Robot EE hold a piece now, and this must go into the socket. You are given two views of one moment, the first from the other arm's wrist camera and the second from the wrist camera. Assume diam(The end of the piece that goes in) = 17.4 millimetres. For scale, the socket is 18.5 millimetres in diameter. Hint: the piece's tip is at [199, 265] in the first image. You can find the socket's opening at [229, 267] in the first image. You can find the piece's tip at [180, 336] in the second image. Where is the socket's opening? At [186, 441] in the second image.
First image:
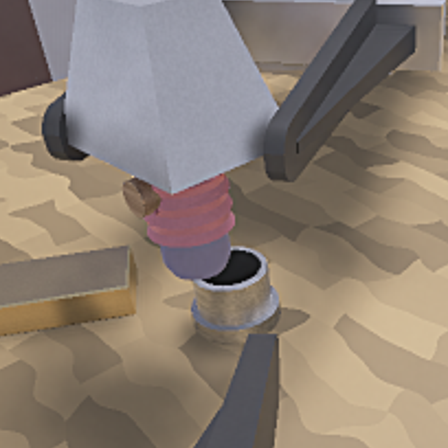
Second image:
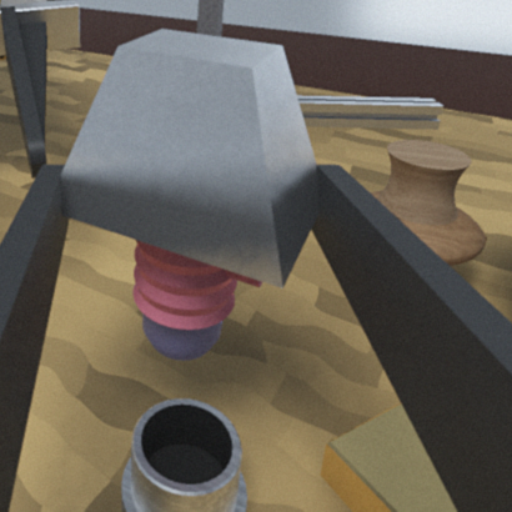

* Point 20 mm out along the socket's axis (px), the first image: [218, 206]
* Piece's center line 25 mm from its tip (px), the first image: [181, 176]
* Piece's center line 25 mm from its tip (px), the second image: [187, 242]
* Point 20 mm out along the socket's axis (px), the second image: [191, 364]
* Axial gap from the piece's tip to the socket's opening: 11.8 mm
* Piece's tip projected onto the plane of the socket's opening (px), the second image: [178, 377]
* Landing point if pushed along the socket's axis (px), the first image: [206, 301]

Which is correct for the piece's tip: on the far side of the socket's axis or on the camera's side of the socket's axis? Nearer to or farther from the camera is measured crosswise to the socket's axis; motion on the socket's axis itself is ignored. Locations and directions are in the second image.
Far side

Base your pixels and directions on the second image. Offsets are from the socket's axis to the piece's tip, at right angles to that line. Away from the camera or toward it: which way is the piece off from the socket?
away

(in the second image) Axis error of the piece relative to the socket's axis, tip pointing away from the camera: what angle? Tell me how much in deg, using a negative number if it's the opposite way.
2

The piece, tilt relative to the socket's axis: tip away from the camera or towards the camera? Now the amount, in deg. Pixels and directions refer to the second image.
2° away

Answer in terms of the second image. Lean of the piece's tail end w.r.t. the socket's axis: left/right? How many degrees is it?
1° right

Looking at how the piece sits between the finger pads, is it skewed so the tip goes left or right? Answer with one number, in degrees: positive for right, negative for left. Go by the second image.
-1

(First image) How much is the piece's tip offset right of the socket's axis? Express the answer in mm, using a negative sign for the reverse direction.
-7.8

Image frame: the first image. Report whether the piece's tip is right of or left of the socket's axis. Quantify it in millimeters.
7.8 mm left
